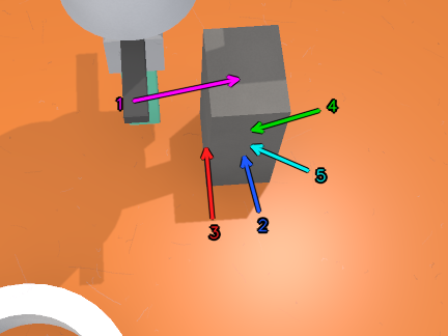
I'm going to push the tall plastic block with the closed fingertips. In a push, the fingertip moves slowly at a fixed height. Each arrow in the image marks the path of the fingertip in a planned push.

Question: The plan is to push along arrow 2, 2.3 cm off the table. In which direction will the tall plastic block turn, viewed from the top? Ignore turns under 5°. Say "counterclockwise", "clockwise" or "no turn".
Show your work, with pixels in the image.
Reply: The push goes from [258, 211] to [244, 157].
In the image, it goes mostly up.
The center of mass is at [239, 112]. Projected to the push's height, it's at [236, 128].
The push's line passes through the center of mass.
Pushing up, through the center of mass, slides it with almost no turn.
Answer: no turn
